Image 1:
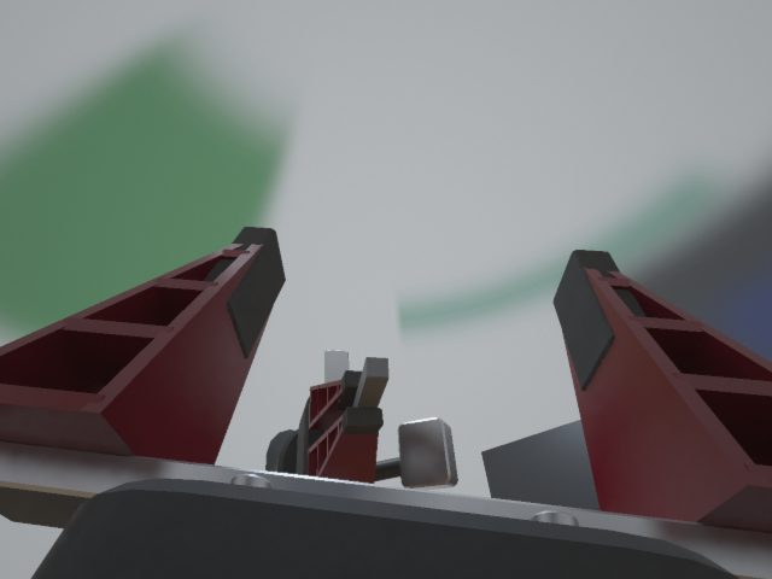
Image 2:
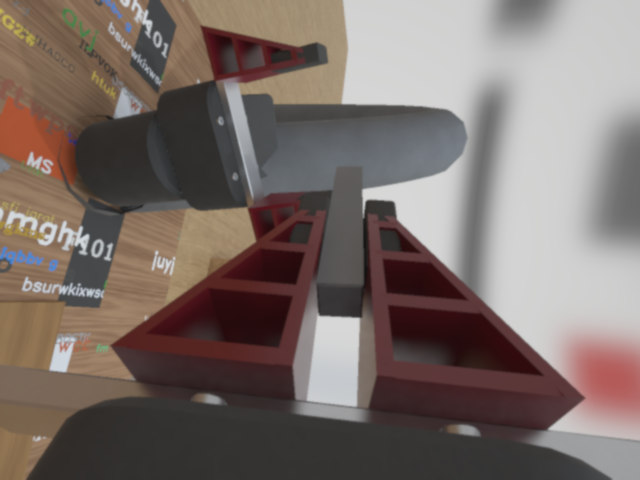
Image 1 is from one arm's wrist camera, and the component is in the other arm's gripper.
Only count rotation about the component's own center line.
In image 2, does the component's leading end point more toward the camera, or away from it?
away
